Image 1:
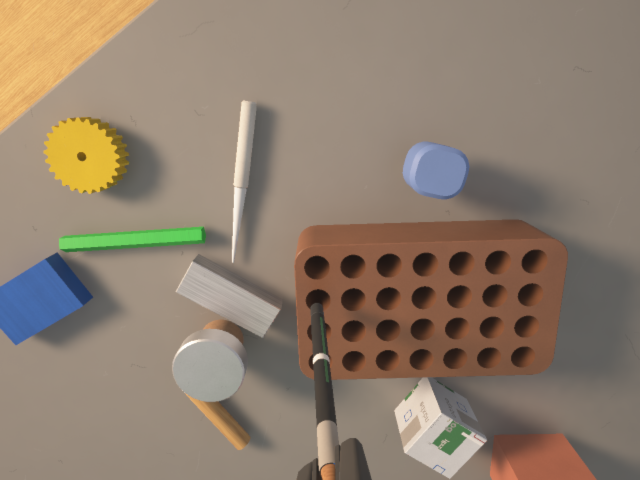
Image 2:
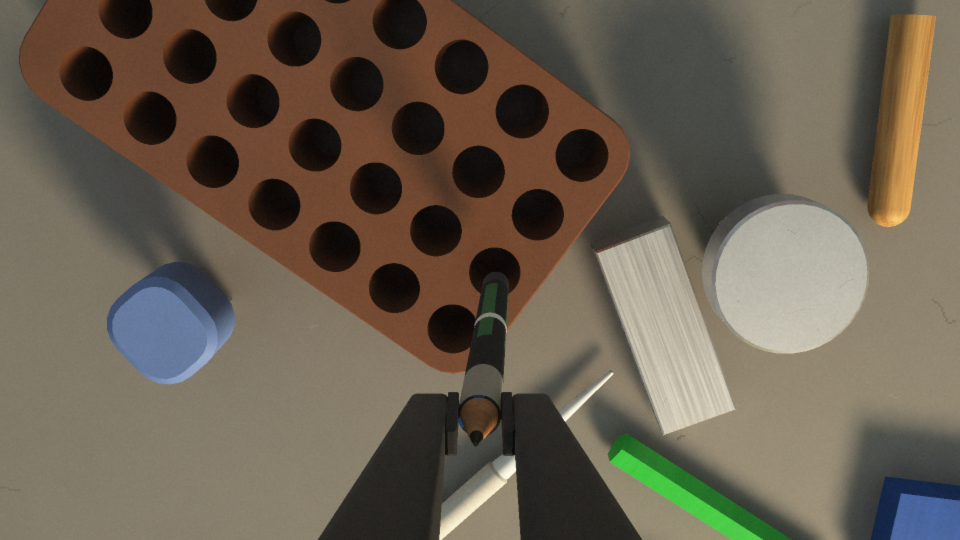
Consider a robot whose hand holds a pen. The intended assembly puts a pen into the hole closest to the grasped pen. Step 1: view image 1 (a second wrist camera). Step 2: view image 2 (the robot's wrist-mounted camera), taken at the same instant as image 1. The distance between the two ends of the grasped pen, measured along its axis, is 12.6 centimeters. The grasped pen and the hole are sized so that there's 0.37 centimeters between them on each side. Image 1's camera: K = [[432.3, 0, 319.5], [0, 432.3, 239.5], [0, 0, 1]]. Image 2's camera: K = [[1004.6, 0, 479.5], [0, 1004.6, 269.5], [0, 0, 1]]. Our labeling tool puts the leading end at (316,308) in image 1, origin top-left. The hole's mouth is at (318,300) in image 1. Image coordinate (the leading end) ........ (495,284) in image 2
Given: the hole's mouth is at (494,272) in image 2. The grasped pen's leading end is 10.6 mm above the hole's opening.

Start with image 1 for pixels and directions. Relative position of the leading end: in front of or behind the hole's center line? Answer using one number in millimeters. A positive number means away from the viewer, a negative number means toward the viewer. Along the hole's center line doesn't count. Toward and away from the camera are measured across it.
-0.5
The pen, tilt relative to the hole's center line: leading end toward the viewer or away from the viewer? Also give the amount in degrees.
0°
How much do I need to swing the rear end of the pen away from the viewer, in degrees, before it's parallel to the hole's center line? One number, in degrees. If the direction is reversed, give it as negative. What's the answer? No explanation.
0
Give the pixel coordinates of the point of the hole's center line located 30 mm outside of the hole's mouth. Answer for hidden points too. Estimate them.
(317,325)
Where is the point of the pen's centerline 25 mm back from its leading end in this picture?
(318,330)
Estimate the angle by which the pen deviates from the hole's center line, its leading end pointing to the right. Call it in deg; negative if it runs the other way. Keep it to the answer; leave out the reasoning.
-3
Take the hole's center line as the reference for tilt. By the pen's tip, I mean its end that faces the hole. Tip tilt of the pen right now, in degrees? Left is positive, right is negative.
+3°
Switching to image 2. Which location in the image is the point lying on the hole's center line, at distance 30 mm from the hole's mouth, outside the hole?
(495,298)
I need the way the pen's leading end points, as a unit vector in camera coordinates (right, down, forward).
[0.04, -0.18, 0.98]
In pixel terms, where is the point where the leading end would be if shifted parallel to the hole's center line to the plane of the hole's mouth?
(495,275)
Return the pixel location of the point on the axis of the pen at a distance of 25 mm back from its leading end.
(493,303)
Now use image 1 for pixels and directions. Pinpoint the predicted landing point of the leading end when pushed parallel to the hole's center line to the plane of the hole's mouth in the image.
(316,299)
